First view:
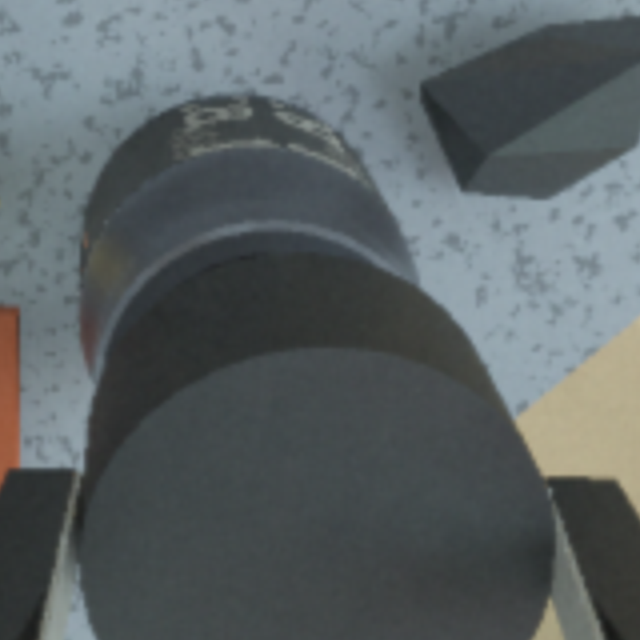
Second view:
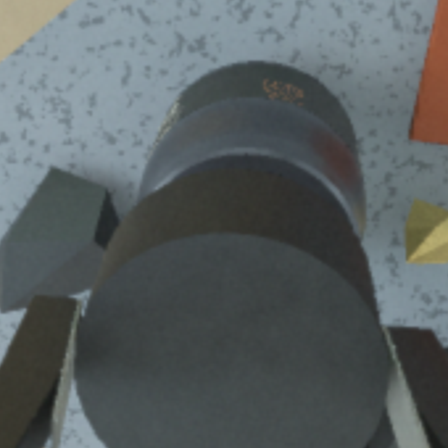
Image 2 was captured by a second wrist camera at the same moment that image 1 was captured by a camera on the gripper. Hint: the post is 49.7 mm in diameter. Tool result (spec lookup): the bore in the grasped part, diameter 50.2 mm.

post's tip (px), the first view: (266, 386)
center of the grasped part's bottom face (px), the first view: (291, 446)
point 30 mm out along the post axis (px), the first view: (288, 483)
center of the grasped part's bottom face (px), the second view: (233, 295)
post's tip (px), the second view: (245, 256)
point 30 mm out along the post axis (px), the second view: (238, 321)
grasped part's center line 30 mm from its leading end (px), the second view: (227, 372)
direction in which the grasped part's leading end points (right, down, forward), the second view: [0.15, -0.38, 0.91]
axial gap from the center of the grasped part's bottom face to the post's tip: 19 mm
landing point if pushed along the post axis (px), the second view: (238, 255)
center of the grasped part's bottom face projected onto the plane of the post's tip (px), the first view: (276, 387)
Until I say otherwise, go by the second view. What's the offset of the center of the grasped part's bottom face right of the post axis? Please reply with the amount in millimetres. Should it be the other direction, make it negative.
-1
